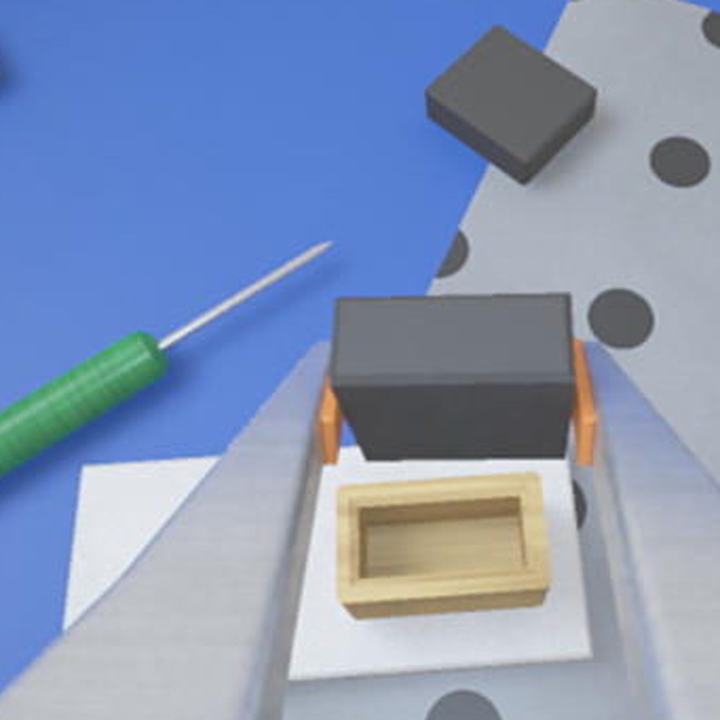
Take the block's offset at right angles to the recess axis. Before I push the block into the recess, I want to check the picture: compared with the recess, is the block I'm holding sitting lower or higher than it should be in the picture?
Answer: higher
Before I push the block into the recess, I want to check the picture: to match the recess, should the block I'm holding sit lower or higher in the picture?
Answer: lower
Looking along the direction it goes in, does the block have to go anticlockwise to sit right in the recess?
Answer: Yes
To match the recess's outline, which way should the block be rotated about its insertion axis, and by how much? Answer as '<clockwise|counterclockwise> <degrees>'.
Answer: counterclockwise 4
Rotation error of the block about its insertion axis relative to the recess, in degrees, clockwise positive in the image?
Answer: +4
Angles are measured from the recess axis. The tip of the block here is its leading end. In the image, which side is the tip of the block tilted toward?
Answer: Right
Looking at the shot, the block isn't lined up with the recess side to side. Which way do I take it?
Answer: Left
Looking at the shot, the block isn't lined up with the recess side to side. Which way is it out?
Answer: Right
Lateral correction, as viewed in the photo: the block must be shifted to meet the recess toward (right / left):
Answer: Left
